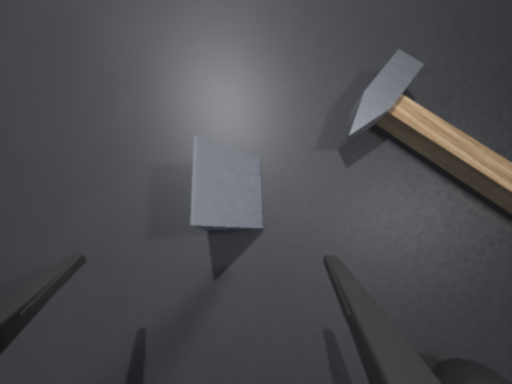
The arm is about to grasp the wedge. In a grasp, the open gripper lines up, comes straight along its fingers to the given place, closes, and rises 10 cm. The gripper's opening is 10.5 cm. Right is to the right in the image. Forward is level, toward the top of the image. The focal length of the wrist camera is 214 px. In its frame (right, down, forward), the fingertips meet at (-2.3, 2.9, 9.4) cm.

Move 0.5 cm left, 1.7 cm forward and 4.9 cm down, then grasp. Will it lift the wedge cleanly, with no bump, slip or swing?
No

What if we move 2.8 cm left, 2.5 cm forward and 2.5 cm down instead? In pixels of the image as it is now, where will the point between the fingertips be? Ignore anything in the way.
(168, 209)

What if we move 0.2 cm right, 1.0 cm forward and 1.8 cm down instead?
(217, 235)
